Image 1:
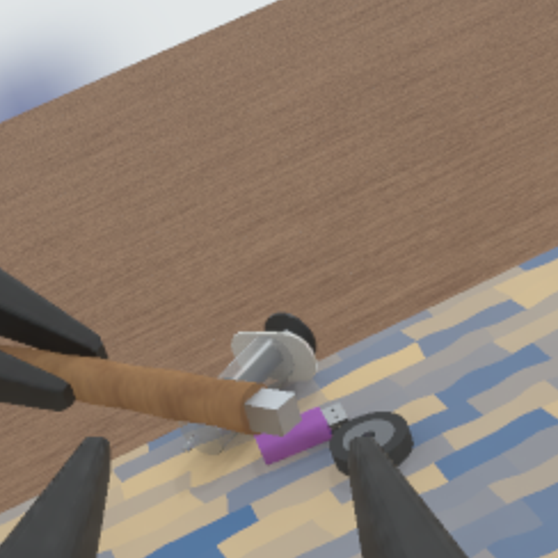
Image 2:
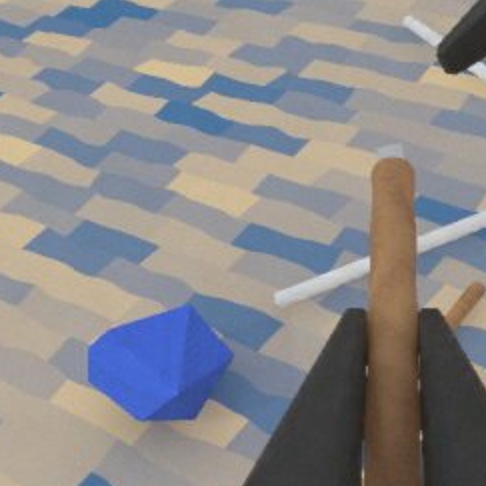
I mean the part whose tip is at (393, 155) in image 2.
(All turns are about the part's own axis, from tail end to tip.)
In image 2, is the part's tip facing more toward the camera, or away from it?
Away

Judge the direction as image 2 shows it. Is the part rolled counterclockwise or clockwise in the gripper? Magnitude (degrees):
15° counterclockwise

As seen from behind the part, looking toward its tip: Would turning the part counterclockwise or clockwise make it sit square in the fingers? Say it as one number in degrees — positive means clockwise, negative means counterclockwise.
15
